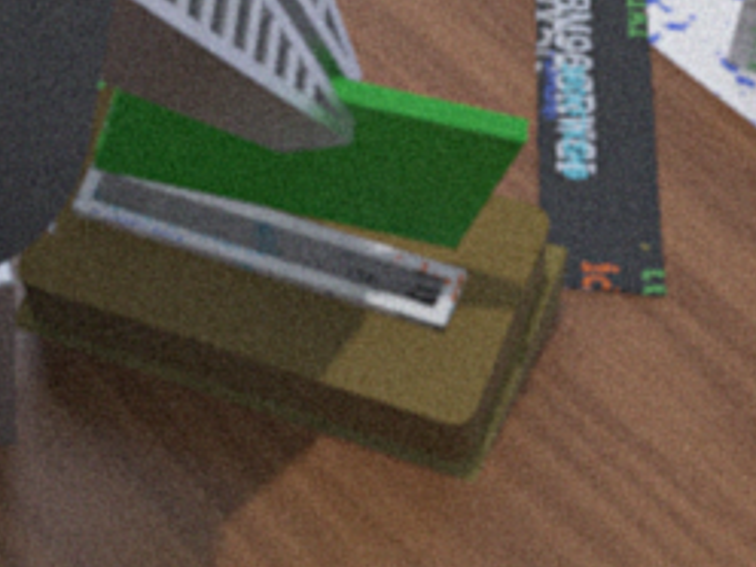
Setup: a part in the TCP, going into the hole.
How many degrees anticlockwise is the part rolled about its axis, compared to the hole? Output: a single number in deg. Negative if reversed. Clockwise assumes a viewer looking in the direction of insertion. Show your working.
Across its leading end, its midline runs from (94, 159) to (456, 240)
Matched to the hole, that would run from (106, 121) to (446, 278)
So it's rolled about 14° anticlockwise
Final answer: 14
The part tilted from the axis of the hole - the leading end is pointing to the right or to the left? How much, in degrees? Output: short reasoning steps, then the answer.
Leading end at (276, 200)
10 mm back along its center line: (291, 170)
If it were straight, that would be at (272, 170)
The difference has a component of 18.4 px to the right
At about 6.22 px/mm, that's 18.4 / 6.22 = 3.0 mm
Its tail end leans asin(3.0 / 10) = 17° that way, so its leading end points to the left
Final answer: 17° left
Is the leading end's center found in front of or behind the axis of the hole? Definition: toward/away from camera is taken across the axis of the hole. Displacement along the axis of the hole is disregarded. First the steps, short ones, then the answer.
Leading end at (276, 200), hole at (265, 238)
Gap along the axis ≈ 15.8 mm
Pushed straight in, it lands at (282, 243)
Its miss has a component of 7.9 px toward the viewer
Scale that way ≈ 5.19 px/mm
Offset = 7.9 / 5.19 = 1.5 mm
Final answer: In front
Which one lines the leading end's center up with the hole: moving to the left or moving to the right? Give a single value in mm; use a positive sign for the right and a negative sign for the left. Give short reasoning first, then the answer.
Leading end at (276, 200), hole at (265, 238)
Gap along the axis ≈ 15.8 mm
Pushed straight in, it lands at (282, 243)
Its miss has a component of 16.1 px to the right
Scale that way ≈ 5.84 px/mm
Offset = 16.1 / 5.84 = 2.8 mm
Final answer: -2.8
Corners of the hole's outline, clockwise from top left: (103, 171), (447, 279), (434, 309), (90, 199)
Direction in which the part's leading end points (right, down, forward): [-0.15, 0.36, 0.92]
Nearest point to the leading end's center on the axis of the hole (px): (258, 194)
